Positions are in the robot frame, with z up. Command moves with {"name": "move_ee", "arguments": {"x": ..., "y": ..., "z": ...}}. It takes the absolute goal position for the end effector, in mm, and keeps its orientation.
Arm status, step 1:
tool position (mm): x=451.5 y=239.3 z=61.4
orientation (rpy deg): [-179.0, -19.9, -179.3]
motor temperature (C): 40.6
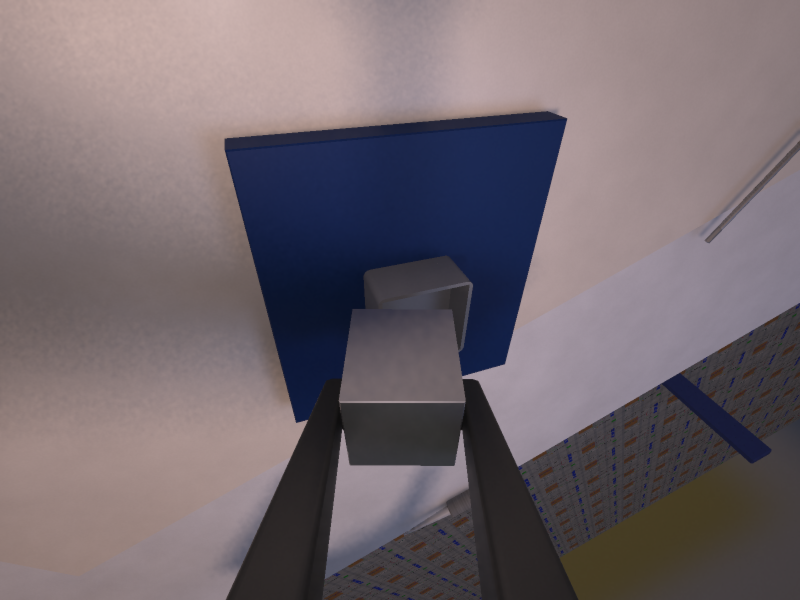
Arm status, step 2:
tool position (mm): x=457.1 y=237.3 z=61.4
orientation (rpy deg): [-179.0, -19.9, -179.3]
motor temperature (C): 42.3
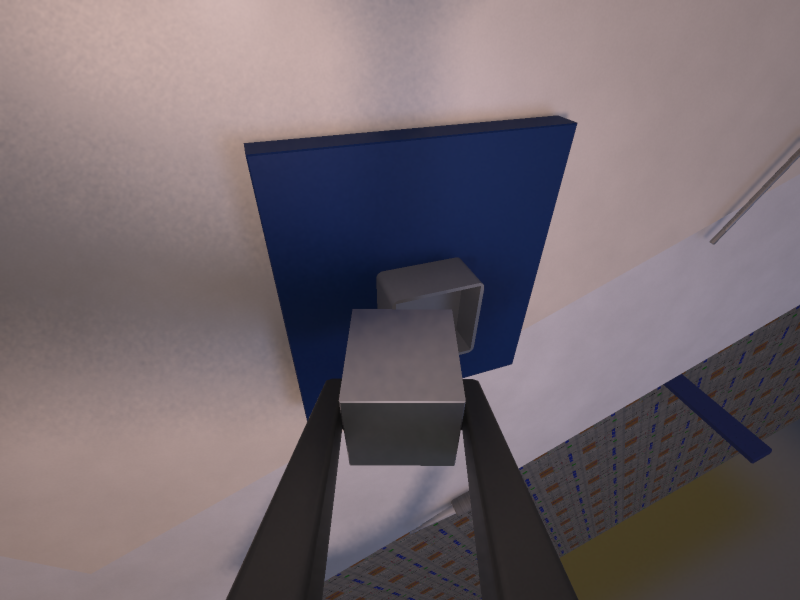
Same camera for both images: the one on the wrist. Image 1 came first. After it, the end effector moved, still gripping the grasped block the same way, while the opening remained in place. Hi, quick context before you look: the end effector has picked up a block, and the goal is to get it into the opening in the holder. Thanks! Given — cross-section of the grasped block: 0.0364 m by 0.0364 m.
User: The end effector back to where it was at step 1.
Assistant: {"name": "move_ee", "arguments": {"x": 451.5, "y": 239.3, "z": 61.4}}
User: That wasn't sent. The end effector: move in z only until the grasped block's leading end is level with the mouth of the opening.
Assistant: {"name": "move_ee", "arguments": {"x": 457.1, "y": 237.3, "z": 53.0}}
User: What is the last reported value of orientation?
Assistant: [-179.0, -19.9, -179.3]
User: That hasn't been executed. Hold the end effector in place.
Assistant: {"name": "move_ee", "arguments": {"x": 457.1, "y": 237.3, "z": 61.4}}
